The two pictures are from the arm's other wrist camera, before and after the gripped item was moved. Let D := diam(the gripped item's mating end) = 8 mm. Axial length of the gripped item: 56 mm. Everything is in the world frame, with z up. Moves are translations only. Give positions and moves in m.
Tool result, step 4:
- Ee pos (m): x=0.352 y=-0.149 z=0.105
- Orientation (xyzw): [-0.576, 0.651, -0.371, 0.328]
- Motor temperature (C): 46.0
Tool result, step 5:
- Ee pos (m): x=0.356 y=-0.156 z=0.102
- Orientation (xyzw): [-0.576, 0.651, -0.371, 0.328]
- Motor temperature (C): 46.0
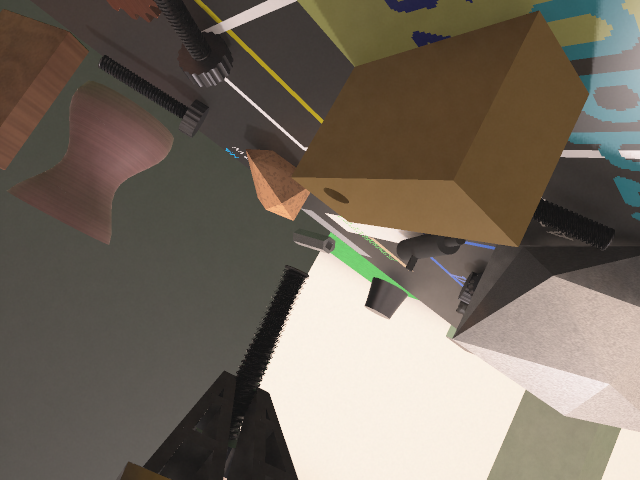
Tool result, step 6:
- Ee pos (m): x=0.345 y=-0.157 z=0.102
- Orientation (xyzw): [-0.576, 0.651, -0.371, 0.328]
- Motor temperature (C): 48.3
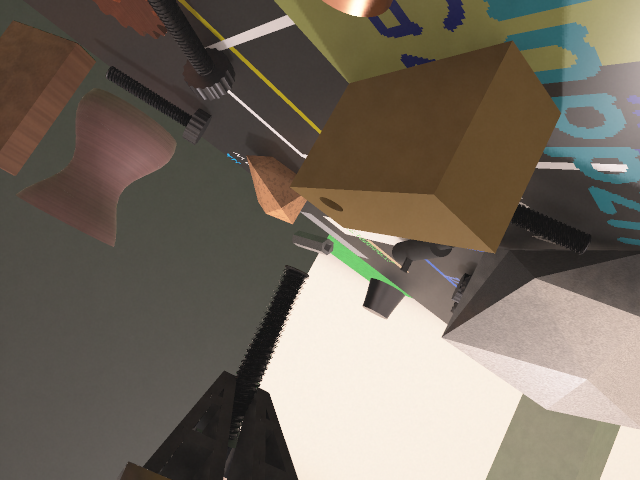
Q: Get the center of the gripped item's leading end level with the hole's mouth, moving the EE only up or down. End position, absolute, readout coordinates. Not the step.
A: x=0.345 y=-0.157 z=0.078
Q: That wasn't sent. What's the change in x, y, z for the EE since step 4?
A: x=-0.007 y=-0.008 z=-0.003
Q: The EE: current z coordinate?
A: 0.102 m
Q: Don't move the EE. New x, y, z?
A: x=0.345 y=-0.157 z=0.102
